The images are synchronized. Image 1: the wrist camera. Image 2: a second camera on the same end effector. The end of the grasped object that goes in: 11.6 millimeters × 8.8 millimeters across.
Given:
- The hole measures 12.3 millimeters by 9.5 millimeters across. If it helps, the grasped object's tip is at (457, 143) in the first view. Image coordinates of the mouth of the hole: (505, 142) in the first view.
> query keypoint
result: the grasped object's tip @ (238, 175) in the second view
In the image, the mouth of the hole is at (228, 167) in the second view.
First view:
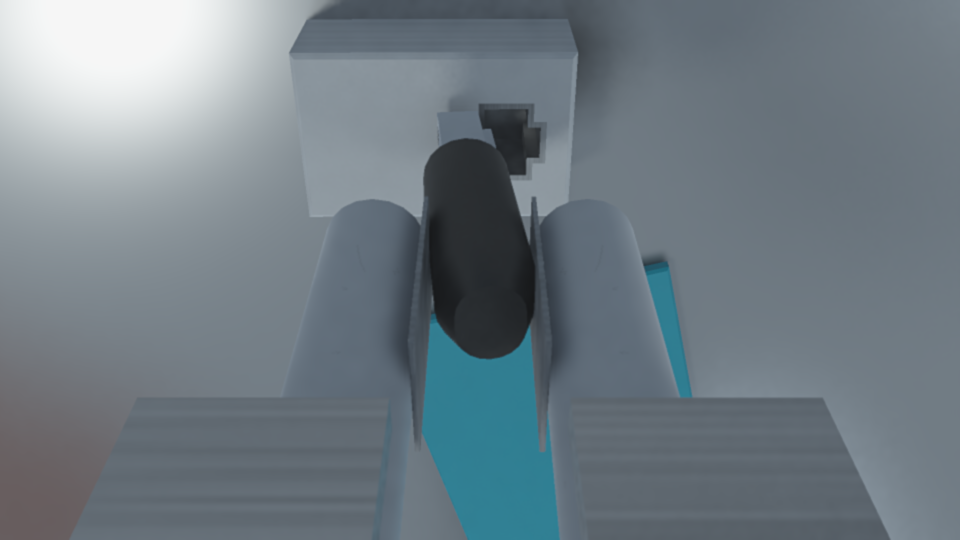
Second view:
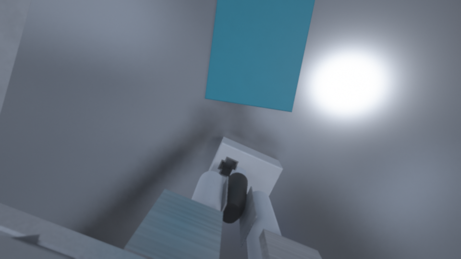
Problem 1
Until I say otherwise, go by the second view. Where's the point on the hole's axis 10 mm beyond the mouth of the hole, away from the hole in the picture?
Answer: (228, 173)

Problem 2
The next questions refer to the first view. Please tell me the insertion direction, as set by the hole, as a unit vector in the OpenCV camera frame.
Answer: [-0.01, -0.55, 0.83]

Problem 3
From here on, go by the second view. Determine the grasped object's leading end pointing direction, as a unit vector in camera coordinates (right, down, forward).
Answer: [0.10, -0.17, 0.98]

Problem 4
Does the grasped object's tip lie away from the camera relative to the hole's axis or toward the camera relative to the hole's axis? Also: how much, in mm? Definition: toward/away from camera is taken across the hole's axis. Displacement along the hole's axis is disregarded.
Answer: Away, 4.2 mm

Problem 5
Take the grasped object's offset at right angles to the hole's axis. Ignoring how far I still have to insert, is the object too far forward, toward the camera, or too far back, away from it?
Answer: It's too far back.

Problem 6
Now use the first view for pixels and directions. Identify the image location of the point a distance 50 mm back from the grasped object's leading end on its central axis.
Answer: (490, 323)

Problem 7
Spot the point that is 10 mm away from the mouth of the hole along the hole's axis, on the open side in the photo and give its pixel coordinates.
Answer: (507, 169)

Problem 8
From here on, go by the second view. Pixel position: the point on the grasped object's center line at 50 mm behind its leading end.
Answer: (229, 213)

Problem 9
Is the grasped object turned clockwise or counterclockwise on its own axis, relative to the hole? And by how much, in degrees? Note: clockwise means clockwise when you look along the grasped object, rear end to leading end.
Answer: 0°

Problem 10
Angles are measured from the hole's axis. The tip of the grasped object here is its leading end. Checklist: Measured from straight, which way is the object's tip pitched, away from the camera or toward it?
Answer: The tip is pitched 2° away from the camera.

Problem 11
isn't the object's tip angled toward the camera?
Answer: no

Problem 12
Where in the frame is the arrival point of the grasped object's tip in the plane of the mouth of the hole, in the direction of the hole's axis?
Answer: (238, 173)

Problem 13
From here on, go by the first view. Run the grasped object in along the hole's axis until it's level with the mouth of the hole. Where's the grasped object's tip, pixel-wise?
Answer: (458, 136)

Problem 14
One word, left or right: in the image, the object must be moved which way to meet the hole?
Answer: right

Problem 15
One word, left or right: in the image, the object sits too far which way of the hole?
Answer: left

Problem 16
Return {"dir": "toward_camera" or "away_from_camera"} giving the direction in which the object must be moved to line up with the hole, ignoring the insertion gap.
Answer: {"dir": "away_from_camera"}
